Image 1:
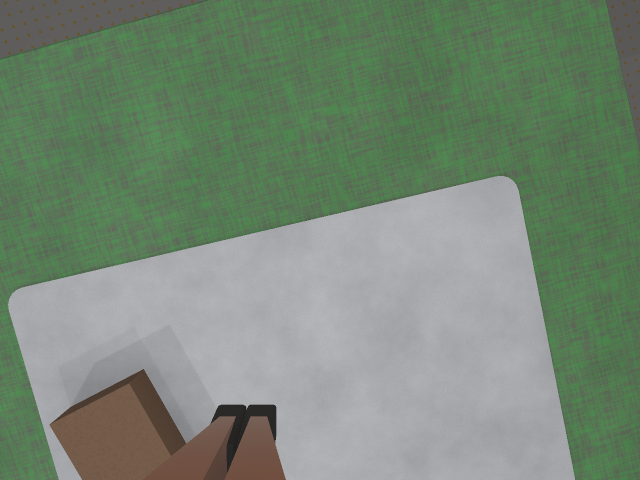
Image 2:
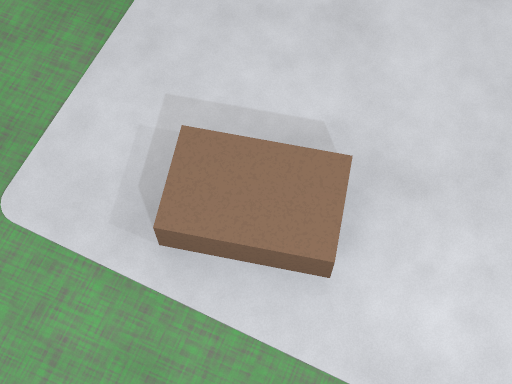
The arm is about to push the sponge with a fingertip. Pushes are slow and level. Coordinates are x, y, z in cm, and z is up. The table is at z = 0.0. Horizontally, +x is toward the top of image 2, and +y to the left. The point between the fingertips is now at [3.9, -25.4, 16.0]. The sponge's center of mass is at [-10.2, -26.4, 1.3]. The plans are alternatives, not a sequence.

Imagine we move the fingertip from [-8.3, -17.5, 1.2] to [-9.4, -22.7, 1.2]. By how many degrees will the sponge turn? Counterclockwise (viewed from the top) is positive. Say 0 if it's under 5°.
0

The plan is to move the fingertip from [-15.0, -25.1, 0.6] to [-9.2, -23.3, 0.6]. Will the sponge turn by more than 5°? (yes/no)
yes

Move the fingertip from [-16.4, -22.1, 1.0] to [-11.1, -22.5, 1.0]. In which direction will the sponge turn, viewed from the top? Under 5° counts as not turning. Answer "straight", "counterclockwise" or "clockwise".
clockwise

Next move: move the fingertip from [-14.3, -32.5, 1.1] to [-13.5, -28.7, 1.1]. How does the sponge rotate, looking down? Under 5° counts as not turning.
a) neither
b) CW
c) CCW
b

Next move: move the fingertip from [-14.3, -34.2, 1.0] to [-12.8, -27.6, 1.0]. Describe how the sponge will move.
It slides, and turns clockwise by about 25° (seen from above).

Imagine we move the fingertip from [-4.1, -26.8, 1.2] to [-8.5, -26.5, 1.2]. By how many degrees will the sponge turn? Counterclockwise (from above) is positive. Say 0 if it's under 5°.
0

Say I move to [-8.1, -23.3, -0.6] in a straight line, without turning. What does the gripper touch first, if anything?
The sponge
